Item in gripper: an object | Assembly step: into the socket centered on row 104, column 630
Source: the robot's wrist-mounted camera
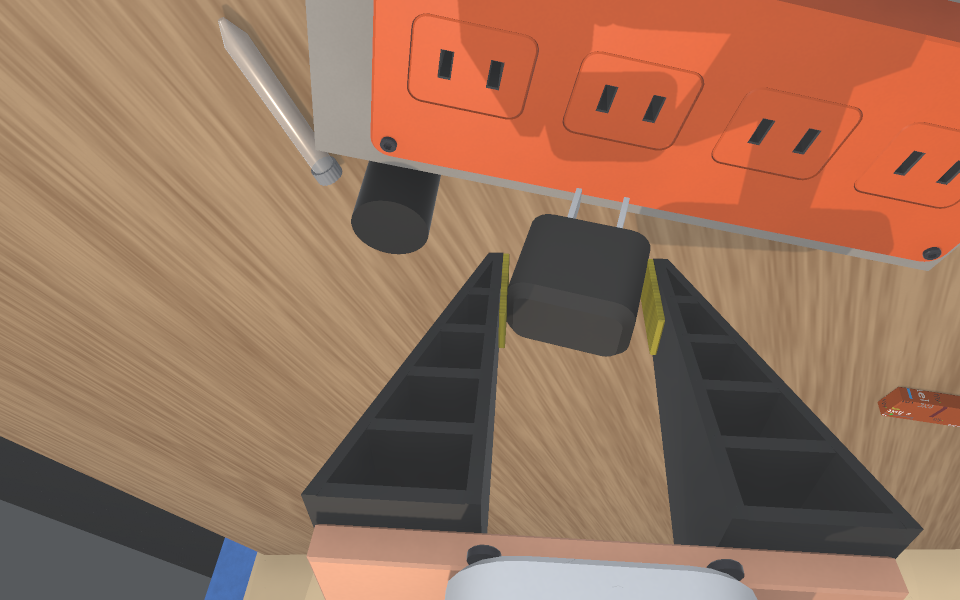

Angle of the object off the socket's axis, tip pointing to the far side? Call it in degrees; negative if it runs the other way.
4.2
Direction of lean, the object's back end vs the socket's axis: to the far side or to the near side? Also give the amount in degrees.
4.2° to the near side
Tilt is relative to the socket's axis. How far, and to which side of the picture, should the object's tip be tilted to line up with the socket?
10.8° to the left
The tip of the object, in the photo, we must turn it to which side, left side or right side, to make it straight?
left
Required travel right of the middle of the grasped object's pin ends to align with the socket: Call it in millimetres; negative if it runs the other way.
8.1
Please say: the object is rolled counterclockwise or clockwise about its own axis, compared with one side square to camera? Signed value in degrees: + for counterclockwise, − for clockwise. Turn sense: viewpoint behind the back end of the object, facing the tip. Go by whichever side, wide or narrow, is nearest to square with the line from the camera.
4.6
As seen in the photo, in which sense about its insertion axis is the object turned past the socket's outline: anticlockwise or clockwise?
anticlockwise
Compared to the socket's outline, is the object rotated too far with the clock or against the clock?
against
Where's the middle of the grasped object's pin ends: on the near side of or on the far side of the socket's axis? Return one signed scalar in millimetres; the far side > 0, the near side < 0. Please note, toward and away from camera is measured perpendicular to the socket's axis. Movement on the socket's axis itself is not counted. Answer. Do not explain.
18.3
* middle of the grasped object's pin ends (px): (601, 200)
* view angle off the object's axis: 41.9°
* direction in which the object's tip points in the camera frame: [0.29, -0.76, 0.59]
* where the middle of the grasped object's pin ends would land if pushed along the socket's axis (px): (601, 161)
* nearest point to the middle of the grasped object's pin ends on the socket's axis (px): (632, 144)
